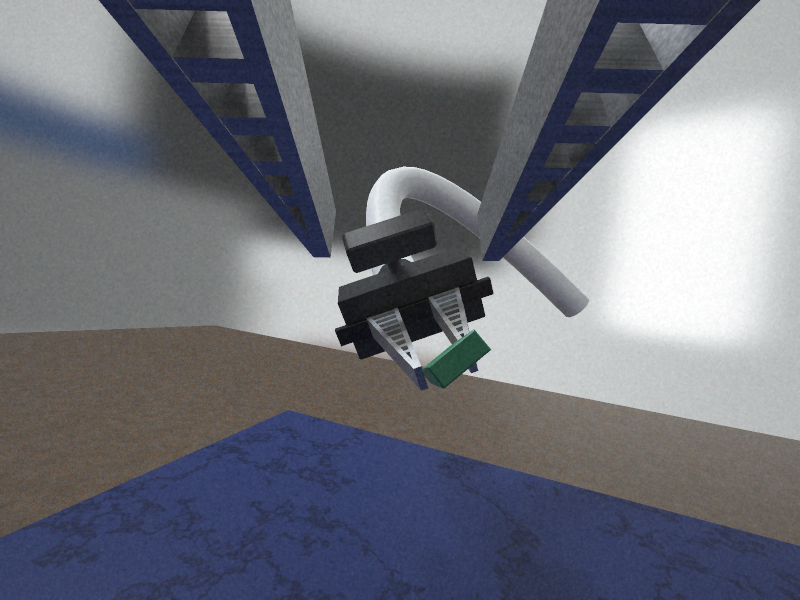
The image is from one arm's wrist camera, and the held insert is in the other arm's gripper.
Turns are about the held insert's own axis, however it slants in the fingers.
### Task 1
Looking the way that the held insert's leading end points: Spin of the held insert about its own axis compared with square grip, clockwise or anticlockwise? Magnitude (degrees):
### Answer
Clockwise, 19 degrees
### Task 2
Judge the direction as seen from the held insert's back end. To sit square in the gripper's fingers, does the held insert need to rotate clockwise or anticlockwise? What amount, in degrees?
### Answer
Anticlockwise, 19 degrees
